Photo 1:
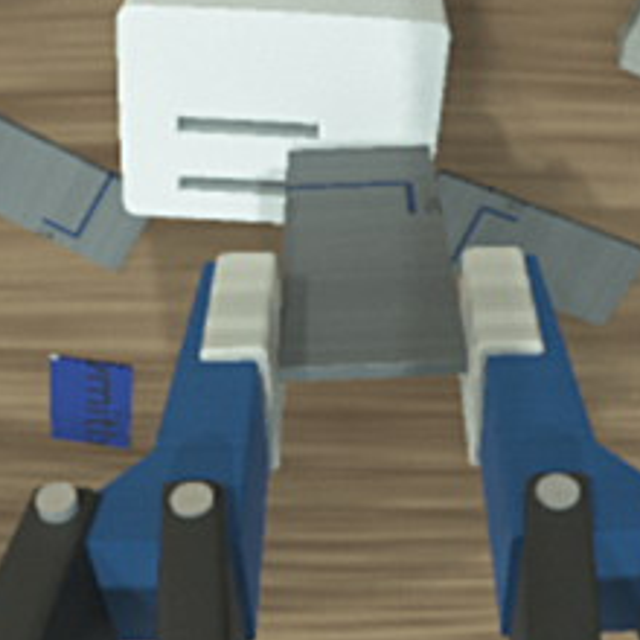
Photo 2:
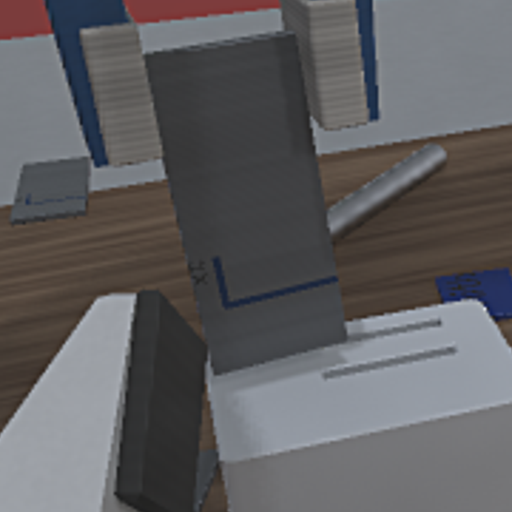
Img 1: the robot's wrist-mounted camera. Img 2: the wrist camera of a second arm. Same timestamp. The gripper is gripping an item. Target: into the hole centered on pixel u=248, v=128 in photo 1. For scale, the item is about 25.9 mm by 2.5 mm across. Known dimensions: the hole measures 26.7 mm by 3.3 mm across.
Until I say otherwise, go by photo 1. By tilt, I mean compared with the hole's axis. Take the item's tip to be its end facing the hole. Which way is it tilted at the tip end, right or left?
left
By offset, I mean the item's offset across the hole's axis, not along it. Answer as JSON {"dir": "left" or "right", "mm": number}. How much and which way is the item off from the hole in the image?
{"dir": "right", "mm": 21}
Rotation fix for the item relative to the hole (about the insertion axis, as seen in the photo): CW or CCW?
CW
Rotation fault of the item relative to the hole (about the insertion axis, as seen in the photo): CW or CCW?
CCW
